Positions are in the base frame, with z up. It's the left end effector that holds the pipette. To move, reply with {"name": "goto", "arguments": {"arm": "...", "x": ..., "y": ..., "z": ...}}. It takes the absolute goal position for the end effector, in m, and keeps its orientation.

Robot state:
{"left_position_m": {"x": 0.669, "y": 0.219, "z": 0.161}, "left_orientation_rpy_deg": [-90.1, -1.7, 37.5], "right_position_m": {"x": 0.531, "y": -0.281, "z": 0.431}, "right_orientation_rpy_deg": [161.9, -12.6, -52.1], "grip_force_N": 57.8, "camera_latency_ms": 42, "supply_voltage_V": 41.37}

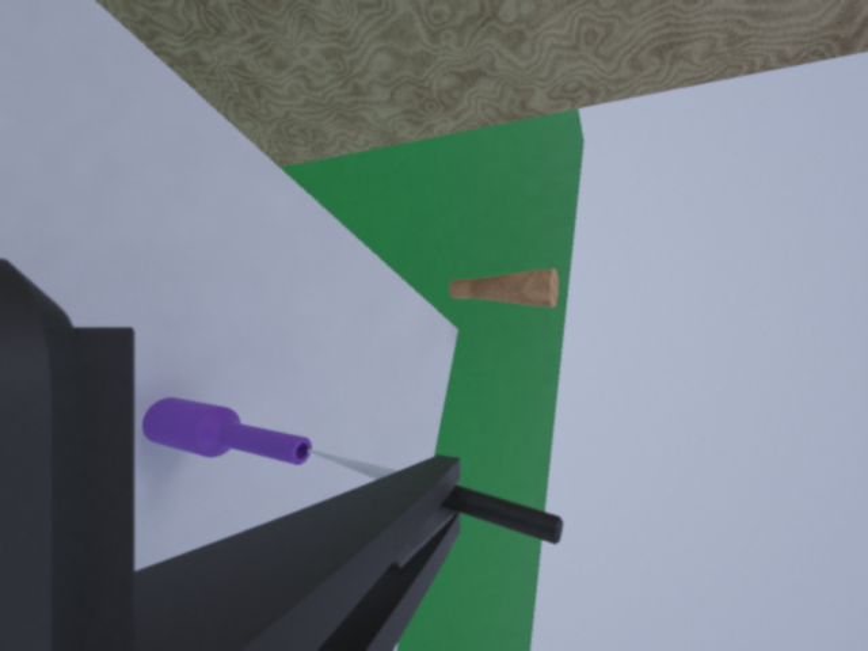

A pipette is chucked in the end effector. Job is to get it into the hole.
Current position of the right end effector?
{"x": 0.531, "y": -0.281, "z": 0.431}
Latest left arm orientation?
[-90.1, -1.7, 37.5]
